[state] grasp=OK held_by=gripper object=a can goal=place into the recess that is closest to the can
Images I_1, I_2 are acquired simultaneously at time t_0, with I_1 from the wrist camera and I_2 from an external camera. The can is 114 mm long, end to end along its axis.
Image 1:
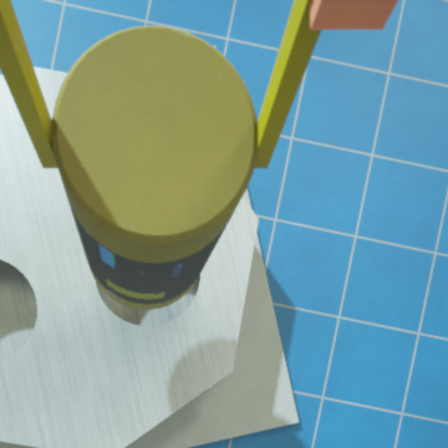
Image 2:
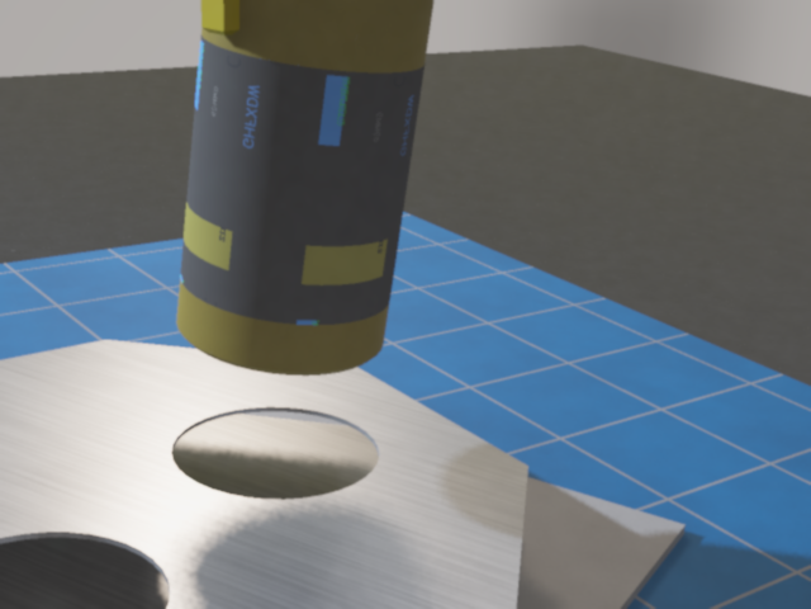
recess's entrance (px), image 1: (147, 273)
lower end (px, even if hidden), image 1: (145, 250)
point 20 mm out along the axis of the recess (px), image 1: (147, 261)
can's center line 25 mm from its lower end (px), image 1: (147, 234)
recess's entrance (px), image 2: (276, 449)
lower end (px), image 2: (280, 335)
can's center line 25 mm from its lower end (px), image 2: (289, 260)
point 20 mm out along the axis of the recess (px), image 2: (277, 393)
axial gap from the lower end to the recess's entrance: 40.7 mm
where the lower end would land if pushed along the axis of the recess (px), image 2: (277, 451)
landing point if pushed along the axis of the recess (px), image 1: (146, 274)

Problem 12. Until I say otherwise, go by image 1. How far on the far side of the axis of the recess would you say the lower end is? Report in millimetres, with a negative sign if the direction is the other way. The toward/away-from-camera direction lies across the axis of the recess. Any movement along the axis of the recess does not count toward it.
-1.1

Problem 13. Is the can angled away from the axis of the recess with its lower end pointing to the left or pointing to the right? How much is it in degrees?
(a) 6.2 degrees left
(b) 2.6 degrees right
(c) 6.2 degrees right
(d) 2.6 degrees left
d

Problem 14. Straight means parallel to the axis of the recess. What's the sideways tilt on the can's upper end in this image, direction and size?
Right, 2.6°

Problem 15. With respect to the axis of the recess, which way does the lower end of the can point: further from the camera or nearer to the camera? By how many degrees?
further, 4.1 degrees

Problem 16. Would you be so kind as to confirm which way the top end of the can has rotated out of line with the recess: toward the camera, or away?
Toward
